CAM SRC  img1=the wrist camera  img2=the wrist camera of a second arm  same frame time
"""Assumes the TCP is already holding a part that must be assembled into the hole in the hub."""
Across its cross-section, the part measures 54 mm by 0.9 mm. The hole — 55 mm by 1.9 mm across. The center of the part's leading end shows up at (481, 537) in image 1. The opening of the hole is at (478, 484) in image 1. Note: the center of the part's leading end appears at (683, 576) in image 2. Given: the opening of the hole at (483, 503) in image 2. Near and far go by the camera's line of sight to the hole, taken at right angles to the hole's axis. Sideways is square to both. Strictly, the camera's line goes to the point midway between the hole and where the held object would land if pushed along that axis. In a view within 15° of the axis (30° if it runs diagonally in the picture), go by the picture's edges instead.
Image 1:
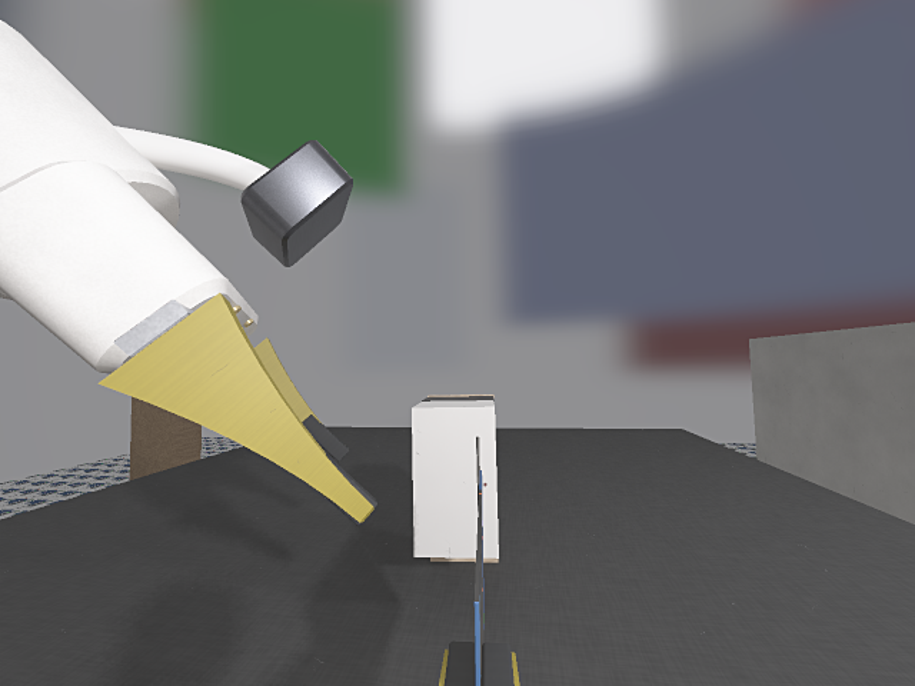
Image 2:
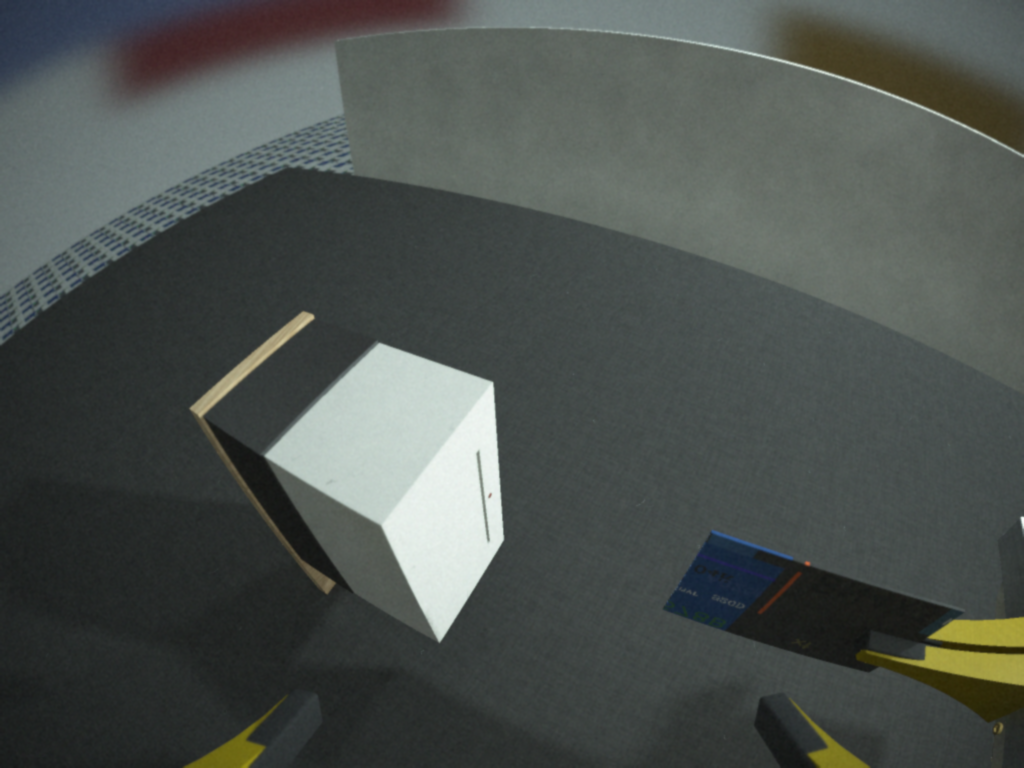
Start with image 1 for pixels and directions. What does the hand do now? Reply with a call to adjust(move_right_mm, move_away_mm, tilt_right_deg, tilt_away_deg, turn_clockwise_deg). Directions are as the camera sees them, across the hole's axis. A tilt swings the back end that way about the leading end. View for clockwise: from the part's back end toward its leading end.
adjust(-2.2, 0.1, 0, 0, -1)
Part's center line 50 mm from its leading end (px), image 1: (480, 621)
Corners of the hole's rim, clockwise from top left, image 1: (476, 437), (479, 437), (481, 531), (478, 531)
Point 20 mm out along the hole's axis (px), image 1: (478, 496)
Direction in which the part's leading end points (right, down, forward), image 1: [0.07, 0.05, 1.00]
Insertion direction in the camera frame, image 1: [0.07, 0.05, 1.00]
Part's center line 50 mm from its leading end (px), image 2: (826, 622)
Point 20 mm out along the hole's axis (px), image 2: (540, 527)
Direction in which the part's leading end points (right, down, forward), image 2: [-0.89, -0.30, 0.34]
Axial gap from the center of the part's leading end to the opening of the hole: 66.9 mm
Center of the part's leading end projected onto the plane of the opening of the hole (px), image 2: (487, 498)
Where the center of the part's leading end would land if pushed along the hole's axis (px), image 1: (482, 484)
